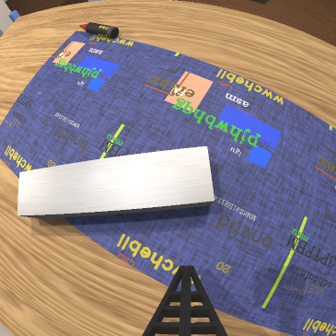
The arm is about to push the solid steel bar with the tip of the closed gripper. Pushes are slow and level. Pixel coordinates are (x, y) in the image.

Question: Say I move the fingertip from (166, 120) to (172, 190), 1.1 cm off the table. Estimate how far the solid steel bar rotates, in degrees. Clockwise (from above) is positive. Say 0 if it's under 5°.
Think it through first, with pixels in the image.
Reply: In the image, it goes mostly down.
The center of mass is at (103, 188).
The push's line passes right of the center of mass.
Pushing down, right of the center of mass, turns it clockwise.
Answer: 24
